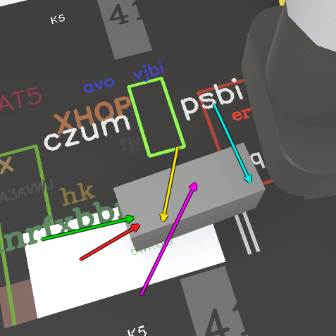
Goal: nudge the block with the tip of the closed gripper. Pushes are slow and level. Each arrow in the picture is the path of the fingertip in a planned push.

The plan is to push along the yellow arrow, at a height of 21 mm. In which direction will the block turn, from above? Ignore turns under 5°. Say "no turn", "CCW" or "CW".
CCW
